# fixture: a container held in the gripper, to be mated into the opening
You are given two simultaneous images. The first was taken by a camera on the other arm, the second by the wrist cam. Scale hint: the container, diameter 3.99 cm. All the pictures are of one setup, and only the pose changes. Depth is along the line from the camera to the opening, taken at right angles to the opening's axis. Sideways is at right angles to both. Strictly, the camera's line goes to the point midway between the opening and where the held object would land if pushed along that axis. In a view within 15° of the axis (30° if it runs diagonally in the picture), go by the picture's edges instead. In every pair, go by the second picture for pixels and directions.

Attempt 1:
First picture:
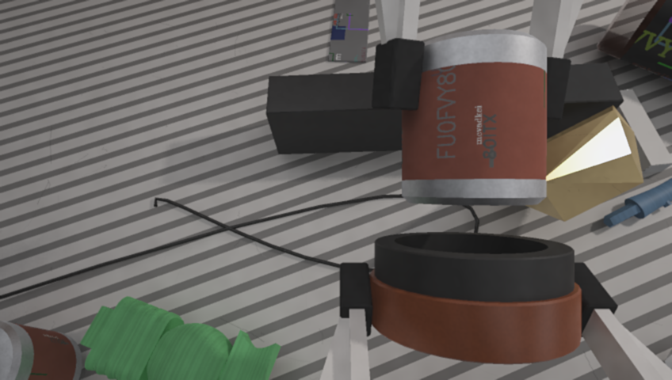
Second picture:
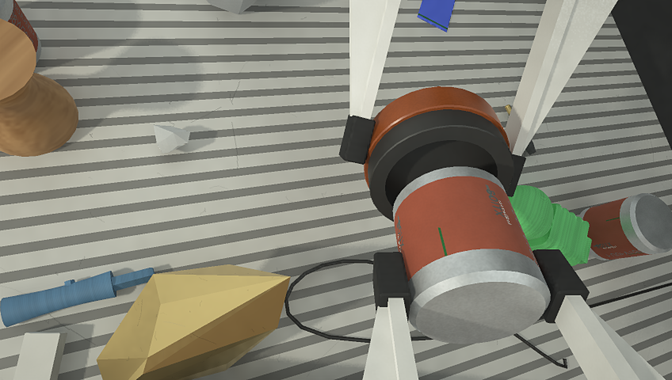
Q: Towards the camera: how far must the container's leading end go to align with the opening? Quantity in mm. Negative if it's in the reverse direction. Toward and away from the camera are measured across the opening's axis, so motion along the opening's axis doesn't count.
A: -1.3
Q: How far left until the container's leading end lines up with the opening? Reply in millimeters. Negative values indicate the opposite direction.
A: 0.3

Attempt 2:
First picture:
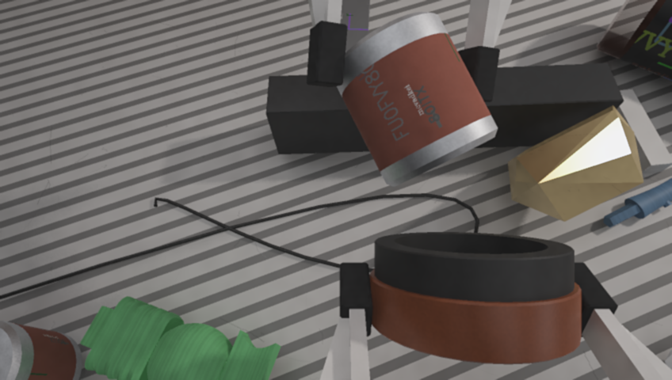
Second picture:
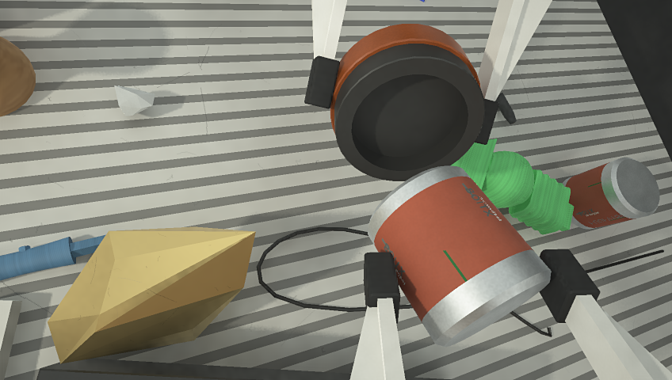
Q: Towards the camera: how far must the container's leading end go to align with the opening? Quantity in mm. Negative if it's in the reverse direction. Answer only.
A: 13.5
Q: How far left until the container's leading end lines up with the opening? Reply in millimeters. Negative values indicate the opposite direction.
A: -5.0

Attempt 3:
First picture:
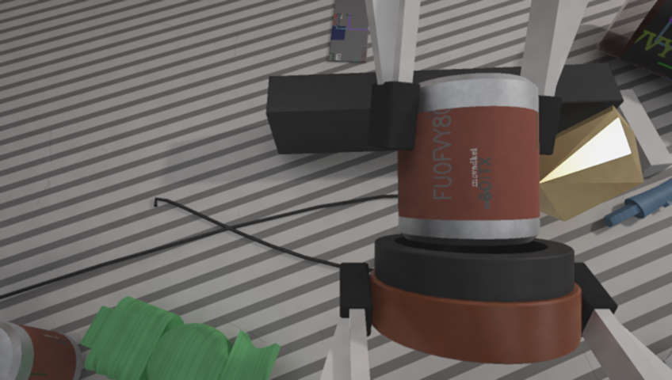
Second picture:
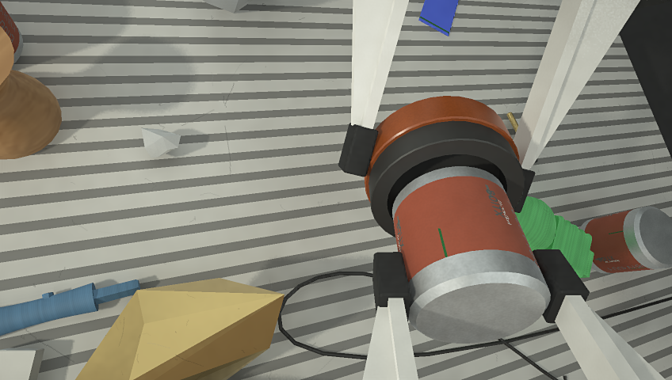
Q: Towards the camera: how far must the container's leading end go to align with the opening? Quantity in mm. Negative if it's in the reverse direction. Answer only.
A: 0.6
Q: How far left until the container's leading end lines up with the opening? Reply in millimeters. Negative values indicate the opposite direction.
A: -0.2

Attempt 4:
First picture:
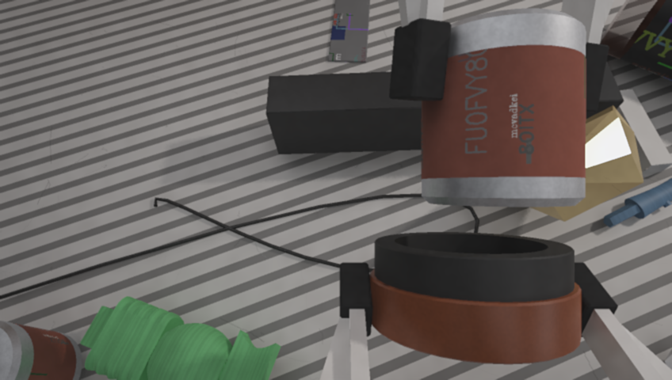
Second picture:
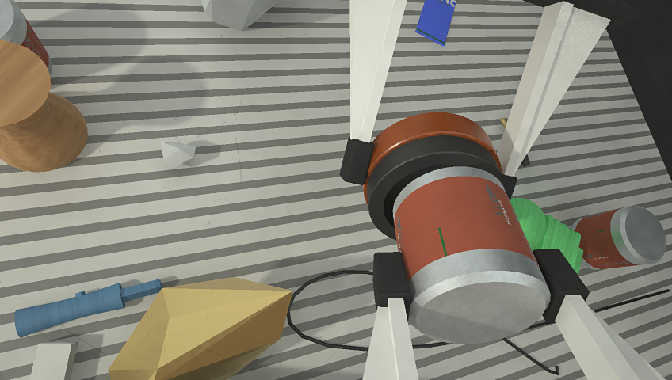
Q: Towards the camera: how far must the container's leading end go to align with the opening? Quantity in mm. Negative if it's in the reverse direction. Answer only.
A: -12.3
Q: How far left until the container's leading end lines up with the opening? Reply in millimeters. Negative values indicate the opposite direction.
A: 4.1
